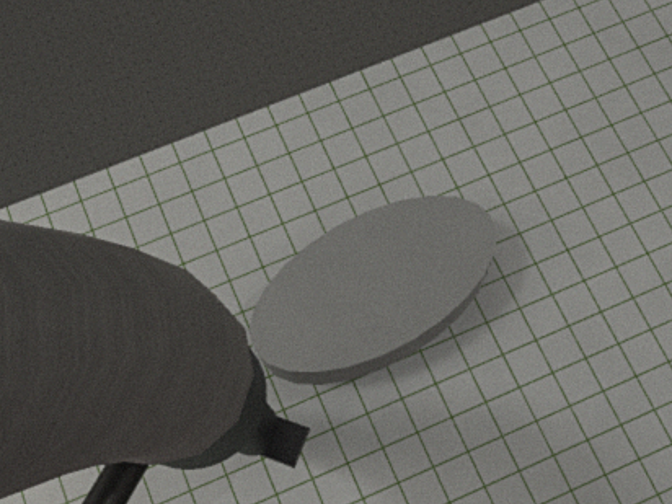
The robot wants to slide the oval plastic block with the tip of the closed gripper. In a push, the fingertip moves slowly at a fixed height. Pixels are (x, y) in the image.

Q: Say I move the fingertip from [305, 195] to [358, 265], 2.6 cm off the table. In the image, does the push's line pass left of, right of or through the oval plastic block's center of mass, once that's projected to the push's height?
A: Through it

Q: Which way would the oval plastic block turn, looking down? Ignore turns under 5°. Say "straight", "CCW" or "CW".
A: straight
